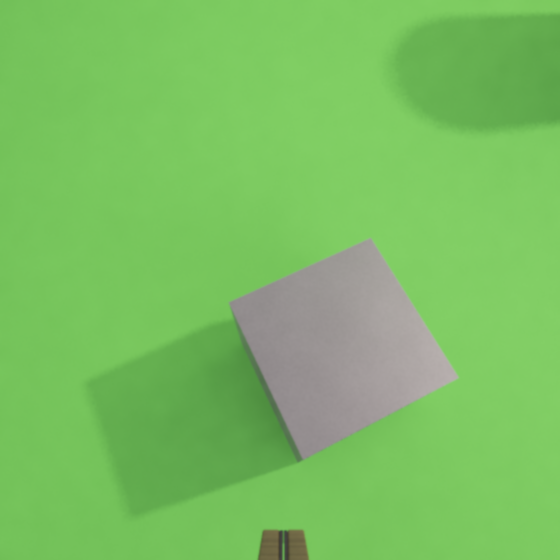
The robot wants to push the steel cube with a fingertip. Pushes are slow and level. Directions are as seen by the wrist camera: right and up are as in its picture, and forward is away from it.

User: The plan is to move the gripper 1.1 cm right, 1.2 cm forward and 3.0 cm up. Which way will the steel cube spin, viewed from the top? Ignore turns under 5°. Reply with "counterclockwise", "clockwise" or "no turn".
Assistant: no turn

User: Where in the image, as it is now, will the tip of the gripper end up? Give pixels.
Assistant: (321, 416)

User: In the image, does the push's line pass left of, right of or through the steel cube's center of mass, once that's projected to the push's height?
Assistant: Through it
